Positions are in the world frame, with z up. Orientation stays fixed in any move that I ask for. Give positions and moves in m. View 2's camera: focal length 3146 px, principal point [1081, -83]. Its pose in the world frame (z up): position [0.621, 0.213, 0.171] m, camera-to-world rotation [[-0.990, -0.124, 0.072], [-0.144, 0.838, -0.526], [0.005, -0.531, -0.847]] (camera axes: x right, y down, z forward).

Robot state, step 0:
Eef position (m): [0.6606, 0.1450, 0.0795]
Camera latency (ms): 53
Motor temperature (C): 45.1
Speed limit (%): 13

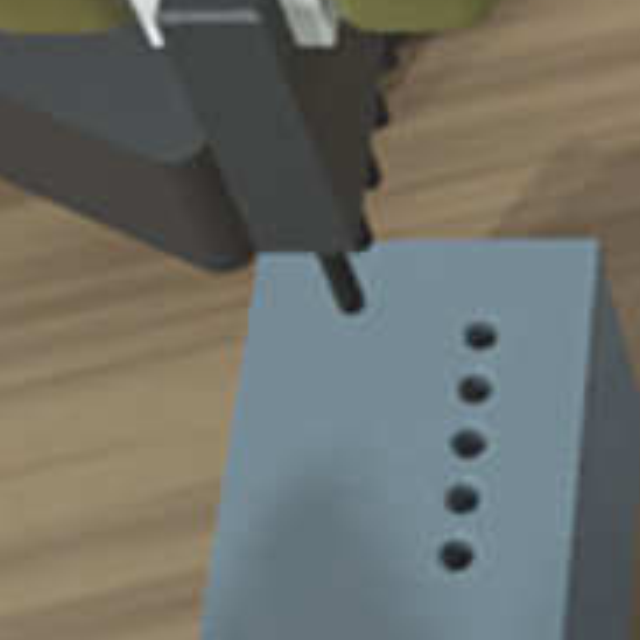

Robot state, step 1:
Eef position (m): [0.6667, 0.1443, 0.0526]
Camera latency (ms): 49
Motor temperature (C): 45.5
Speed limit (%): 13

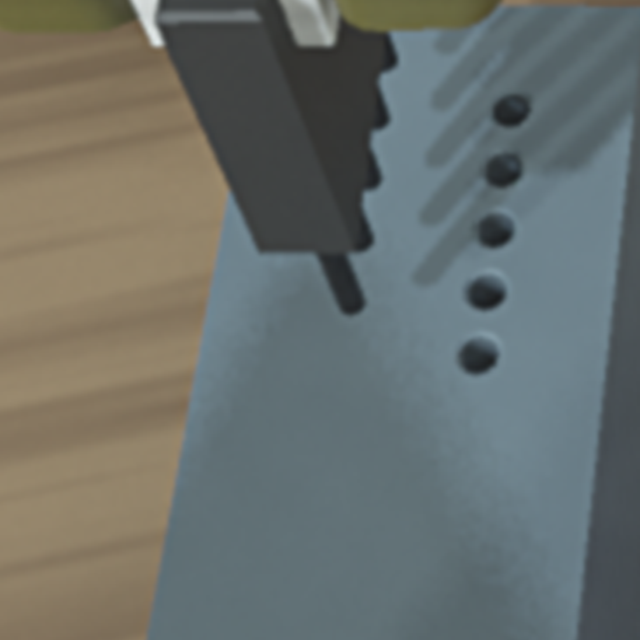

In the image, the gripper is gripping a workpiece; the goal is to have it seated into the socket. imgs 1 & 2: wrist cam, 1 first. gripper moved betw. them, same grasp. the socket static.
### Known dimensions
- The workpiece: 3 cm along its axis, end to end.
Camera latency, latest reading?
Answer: 49 ms

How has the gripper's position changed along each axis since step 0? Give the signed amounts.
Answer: [0.0061, -0.0007, -0.0269]
